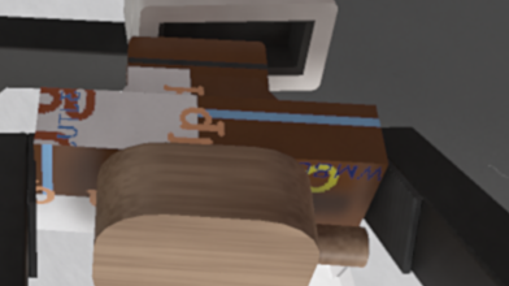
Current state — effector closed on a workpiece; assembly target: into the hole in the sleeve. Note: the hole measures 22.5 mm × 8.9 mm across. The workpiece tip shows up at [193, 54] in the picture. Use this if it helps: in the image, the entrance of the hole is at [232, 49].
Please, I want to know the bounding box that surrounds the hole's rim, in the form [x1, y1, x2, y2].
[160, 25, 308, 72]
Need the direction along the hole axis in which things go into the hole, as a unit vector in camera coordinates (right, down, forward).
[0.00, -0.64, 0.77]
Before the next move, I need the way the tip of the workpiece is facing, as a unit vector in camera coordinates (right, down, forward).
[0.10, -0.76, 0.64]
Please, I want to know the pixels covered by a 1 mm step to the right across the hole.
6.4
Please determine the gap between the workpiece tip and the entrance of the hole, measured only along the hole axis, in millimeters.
1.7 mm
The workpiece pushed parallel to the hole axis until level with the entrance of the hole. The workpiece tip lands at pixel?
[192, 48]
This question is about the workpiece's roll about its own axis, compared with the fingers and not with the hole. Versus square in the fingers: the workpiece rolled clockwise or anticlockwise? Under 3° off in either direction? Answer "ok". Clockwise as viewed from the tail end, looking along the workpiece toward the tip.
ok
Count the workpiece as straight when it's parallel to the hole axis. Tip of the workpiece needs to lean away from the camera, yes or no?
Yes
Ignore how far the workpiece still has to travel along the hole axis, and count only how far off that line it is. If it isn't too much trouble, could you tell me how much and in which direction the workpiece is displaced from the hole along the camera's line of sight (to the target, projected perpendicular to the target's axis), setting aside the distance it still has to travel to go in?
2.5 mm toward the camera
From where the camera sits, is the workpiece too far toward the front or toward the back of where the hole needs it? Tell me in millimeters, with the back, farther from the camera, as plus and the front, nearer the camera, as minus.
-2.5 mm
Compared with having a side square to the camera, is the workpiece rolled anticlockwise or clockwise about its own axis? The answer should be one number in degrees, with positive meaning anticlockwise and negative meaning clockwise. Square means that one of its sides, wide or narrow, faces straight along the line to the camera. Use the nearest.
-8
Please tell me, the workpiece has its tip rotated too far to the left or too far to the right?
Too far to the right.
